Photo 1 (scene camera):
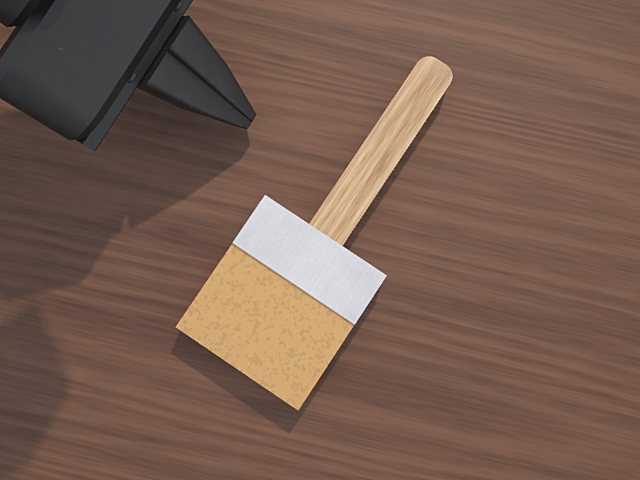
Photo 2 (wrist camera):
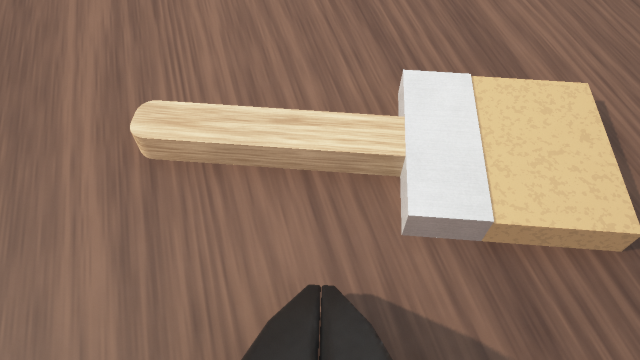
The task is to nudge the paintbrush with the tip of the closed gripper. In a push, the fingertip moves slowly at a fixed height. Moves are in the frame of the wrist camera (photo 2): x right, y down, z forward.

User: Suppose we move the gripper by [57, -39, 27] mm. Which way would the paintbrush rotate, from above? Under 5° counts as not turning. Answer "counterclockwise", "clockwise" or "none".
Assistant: counterclockwise
